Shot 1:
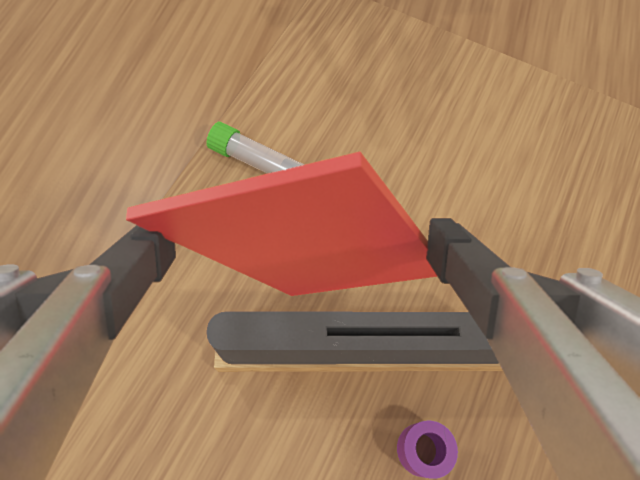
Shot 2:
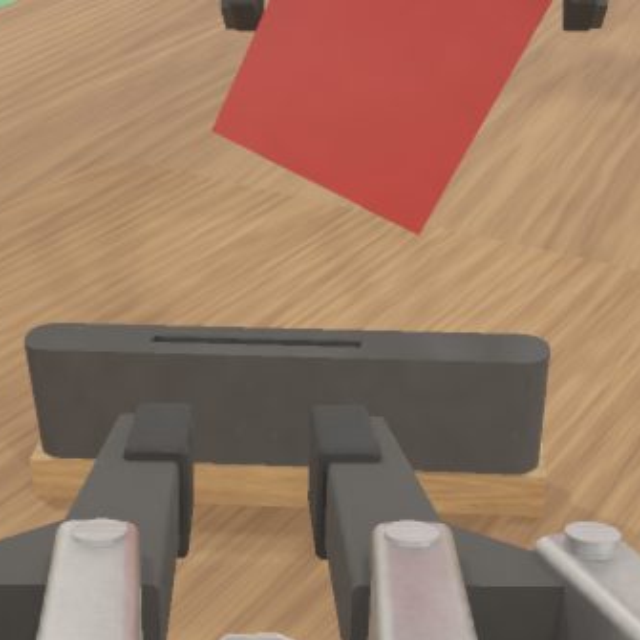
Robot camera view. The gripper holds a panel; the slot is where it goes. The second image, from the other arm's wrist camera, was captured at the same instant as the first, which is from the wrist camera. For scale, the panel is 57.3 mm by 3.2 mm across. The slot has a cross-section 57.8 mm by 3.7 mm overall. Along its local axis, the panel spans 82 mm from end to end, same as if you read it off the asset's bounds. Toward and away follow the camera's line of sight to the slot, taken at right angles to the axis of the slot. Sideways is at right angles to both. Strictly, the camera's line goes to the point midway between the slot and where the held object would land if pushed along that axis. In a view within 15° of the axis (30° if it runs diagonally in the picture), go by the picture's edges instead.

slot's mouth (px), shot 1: (393, 331)
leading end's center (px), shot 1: (364, 282)
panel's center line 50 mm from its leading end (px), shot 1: (300, 237)
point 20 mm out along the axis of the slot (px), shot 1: (402, 319)
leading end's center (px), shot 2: (316, 182)
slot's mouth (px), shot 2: (255, 340)
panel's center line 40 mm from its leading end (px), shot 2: (393, 31)
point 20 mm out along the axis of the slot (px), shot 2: (252, 273)
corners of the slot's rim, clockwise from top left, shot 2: (154, 334), (360, 340), (360, 346), (151, 341)
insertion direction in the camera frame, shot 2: [0.03, 0.84, 0.55]
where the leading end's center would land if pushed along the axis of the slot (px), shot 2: (319, 353)
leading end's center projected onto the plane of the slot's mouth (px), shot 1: (351, 317)
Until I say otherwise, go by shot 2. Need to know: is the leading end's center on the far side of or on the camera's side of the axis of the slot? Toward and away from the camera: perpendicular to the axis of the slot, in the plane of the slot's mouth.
camera's side
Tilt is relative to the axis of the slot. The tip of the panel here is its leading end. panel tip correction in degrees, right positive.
27
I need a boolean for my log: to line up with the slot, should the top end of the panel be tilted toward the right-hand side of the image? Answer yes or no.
no
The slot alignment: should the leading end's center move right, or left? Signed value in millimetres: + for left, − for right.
17
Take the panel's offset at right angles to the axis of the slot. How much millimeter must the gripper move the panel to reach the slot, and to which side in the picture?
17 mm to the left
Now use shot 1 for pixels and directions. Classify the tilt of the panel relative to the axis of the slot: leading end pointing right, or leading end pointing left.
right
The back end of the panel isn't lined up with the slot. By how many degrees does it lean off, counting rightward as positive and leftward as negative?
-21°
